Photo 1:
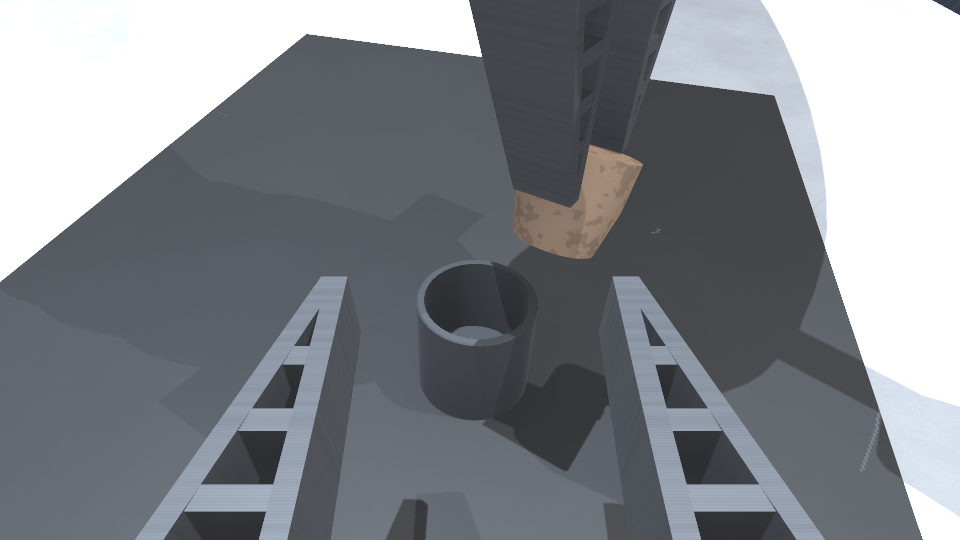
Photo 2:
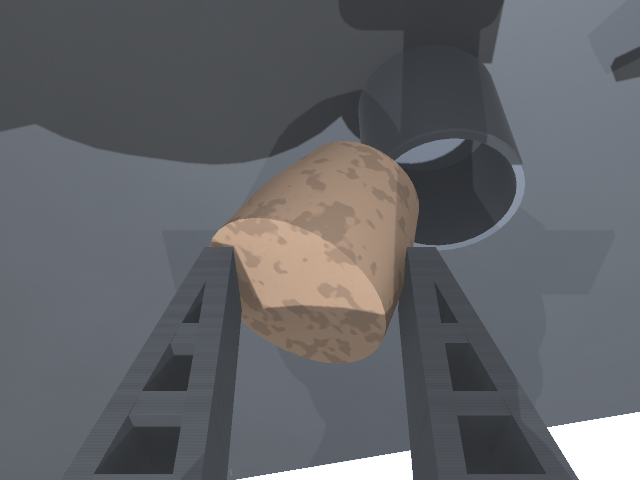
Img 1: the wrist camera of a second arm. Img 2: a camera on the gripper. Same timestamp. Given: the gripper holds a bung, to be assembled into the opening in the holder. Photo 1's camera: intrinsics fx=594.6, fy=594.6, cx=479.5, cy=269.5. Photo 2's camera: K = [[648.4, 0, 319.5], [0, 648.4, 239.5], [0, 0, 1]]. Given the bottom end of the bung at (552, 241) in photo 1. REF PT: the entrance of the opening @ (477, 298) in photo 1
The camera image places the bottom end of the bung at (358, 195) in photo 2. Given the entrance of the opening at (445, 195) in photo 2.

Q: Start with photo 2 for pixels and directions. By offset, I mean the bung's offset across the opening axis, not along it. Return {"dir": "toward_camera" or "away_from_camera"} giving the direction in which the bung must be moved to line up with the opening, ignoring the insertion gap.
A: {"dir": "away_from_camera"}

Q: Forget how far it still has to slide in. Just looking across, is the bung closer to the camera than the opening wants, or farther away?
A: closer

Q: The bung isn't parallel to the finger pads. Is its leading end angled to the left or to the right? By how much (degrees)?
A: 25° right

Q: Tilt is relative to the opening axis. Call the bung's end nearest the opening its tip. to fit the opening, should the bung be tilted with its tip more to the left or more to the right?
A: left

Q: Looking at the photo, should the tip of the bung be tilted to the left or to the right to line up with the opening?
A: To the left.

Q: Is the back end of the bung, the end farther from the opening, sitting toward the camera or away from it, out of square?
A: Toward the camera

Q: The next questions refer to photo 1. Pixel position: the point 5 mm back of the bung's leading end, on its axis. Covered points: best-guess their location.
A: (558, 224)

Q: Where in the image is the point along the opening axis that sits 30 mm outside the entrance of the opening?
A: (482, 208)

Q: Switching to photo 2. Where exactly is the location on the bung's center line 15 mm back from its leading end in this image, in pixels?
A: (323, 249)

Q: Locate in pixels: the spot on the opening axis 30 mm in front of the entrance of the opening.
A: (468, 310)

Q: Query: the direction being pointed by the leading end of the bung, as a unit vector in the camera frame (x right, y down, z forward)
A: [0.42, -0.63, 0.65]

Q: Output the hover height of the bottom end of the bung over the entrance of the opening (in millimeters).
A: 12.9

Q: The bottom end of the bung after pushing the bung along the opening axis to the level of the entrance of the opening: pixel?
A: (355, 151)

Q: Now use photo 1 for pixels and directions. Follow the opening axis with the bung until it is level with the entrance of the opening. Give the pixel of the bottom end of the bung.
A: (547, 276)

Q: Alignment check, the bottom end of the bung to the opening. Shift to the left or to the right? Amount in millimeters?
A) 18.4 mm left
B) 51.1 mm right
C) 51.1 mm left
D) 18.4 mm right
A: A

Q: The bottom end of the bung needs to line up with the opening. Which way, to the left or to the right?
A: Left

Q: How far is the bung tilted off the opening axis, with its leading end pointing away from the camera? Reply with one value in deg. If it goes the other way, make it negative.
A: -22

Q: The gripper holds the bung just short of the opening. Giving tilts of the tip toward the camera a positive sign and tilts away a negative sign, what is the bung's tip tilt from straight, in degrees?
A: +22°
